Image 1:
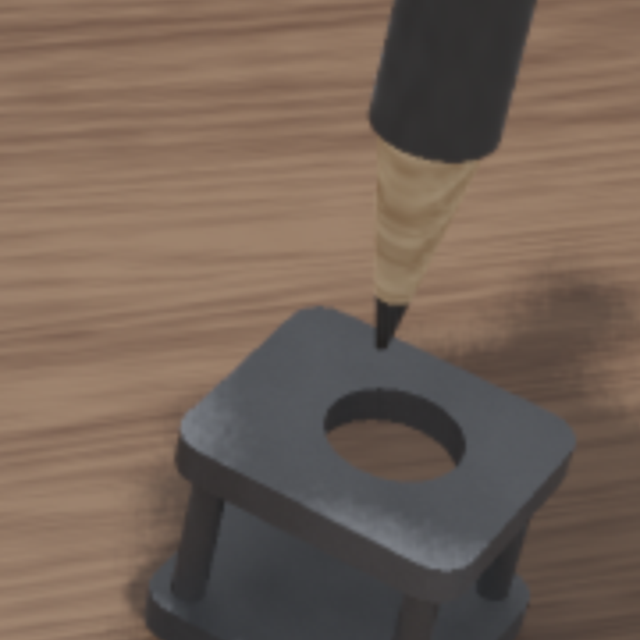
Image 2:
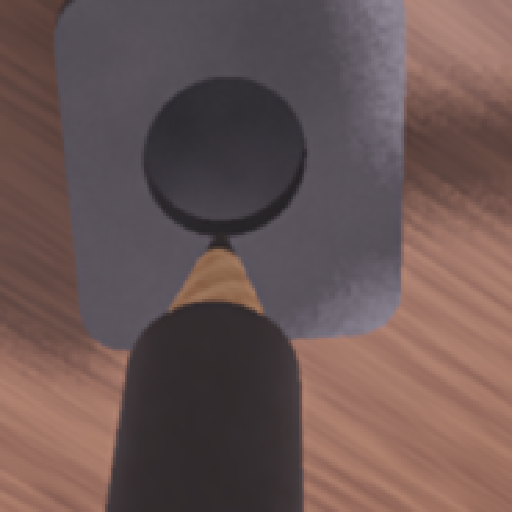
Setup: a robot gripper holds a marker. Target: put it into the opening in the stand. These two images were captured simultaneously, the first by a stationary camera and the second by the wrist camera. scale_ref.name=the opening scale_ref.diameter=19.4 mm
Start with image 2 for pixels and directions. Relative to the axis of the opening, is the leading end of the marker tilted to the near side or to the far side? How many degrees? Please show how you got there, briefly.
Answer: If it were straight, the marker would be seen about 22° from end-on
It's seen about 23° from end-on
Its rear end leans 23 - 22 = 1° to the far side, so its leading end points to the near side
Final answer: 1 deg to the near side
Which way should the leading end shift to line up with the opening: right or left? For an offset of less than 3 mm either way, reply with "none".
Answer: none
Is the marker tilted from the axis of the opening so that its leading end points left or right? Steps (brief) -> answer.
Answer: Leading end at (220, 239)
50 mm back along its center line: (208, 456)
If it were straight, that would be at (233, 447)
The difference has a component of 25.6 px left
At about 11.01 px/mm, that's 25.6 / 11.01 = 2.3 mm
Its rear end leans asin(2.3 / 50) = 3° that way, so its leading end points right
Final answer: Right
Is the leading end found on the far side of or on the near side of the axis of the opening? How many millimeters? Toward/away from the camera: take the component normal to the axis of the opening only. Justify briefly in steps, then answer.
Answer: Image 2: leading end at (220, 239), opening at (224, 159)
Image 1: leading end at (380, 346), opening at (394, 434)
Let g be the gap along the axis, d the offset away from image 2's camera, and s the offset to the right in image 2
s ≈ -1.0 mm
In image 2 it looks 8.8 mm out along the axis: 0.33 g + 0.94 d + 0.01 s = 8.8
In image 1 it looks 10.9 mm out along the axis: 0.78 g + 0.2 d - 0.59 s = 10.9
Solving: g = 11.9 mm, d = 5.2 mm
Final answer: 5.2 mm to the far side
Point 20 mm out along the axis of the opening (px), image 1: (423, 318)
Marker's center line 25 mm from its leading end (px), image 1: (418, 191)
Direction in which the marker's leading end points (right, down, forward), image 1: [-0.12, 0.79, 0.60]
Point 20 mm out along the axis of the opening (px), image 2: (228, 221)
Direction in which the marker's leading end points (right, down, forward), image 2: [0.09, -0.59, 0.80]
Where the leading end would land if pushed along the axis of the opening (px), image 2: (218, 202)
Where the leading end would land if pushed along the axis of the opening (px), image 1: (364, 414)
